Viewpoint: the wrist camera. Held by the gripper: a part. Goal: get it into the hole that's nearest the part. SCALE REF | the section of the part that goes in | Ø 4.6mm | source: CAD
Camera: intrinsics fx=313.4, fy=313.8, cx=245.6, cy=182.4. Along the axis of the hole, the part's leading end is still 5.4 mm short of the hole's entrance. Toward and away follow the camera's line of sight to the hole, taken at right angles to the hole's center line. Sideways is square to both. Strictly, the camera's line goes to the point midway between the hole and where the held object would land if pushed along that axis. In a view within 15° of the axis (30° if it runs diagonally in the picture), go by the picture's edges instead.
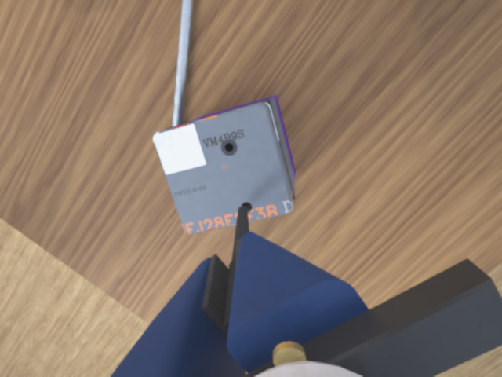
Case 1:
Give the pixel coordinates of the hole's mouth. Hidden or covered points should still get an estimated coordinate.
(246, 207)

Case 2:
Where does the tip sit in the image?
(242, 210)

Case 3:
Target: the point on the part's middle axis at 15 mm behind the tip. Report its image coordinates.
(242, 225)

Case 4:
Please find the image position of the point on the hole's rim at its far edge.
(244, 212)

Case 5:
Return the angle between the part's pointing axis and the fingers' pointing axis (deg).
0.0°

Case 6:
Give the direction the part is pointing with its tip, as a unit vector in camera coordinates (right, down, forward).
[0.00, -0.33, 0.94]

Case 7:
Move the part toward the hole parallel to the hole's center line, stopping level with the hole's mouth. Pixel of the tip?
(244, 206)

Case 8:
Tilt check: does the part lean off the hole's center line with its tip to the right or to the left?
Left

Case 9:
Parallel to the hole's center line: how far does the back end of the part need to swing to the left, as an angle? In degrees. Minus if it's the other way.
8.5

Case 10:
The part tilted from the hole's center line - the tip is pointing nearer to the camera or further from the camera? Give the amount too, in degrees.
Nearer, 1.1°

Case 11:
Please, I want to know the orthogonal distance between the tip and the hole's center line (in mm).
1.2 mm
